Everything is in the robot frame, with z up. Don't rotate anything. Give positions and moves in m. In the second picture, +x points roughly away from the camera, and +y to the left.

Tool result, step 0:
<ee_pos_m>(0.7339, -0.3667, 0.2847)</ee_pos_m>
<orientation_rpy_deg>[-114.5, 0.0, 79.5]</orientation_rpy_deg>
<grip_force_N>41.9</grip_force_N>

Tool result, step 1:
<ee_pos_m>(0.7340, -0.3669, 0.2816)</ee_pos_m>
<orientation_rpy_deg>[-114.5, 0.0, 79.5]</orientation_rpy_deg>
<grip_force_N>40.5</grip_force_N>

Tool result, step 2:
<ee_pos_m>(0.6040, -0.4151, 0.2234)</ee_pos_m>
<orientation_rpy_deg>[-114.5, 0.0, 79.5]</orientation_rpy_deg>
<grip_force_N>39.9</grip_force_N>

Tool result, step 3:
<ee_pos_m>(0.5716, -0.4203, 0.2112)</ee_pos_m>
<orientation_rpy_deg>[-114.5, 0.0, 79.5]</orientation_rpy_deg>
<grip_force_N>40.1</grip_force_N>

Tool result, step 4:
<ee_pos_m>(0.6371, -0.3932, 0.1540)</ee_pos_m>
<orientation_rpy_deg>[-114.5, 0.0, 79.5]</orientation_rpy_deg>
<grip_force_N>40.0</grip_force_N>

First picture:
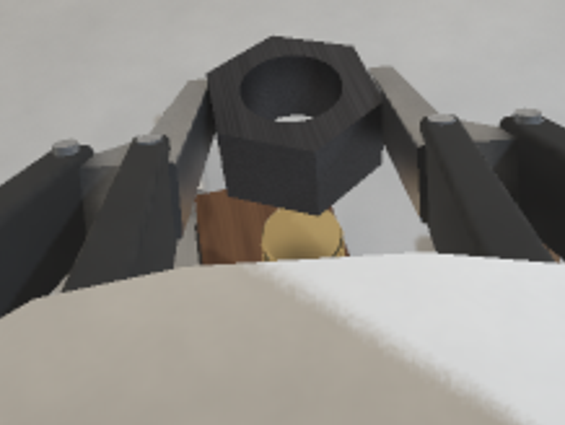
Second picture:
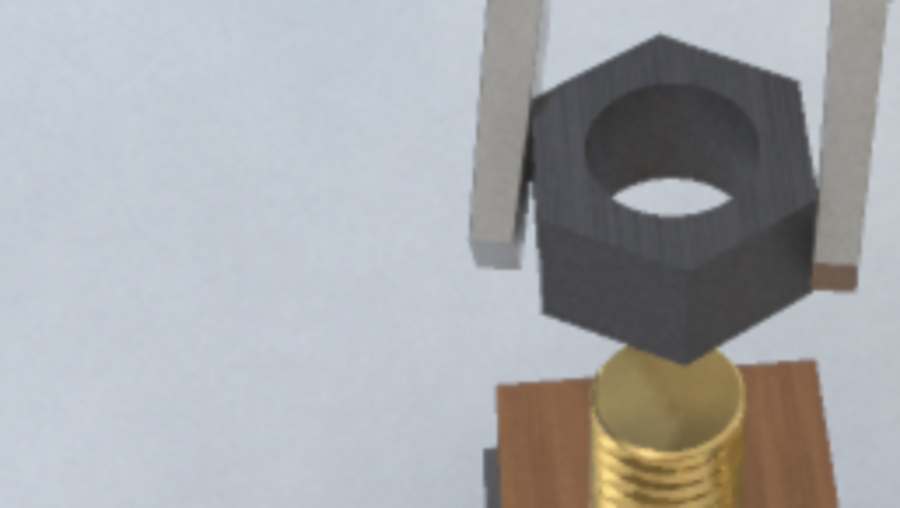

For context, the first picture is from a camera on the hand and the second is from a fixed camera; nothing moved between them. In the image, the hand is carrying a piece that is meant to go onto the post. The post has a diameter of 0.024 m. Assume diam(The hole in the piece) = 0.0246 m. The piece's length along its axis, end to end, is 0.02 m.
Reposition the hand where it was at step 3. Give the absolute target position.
(0.5716, -0.4203, 0.2112)
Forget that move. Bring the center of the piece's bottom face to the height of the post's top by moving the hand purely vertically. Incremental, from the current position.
(0.0000, 0.0000, -0.0336)
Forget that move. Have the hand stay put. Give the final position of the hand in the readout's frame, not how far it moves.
(0.6371, -0.3932, 0.1540)
